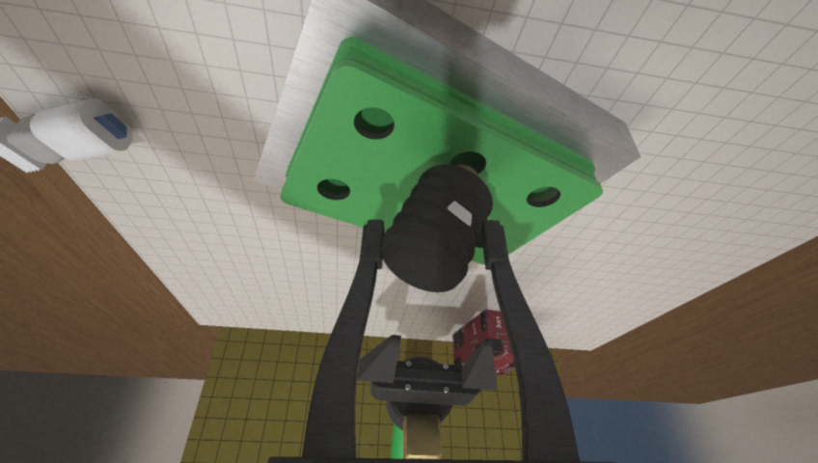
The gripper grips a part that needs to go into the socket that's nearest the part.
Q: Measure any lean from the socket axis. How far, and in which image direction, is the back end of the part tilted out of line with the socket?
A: 20° to the left

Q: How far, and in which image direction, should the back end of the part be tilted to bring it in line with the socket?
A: 20° to the right

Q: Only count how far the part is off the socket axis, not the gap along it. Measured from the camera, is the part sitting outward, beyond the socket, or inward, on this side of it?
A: Outward

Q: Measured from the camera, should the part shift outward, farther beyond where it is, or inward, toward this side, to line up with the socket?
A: Inward

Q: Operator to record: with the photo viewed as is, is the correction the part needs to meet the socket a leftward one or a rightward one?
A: Rightward

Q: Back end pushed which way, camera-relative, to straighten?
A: Away from the camera.
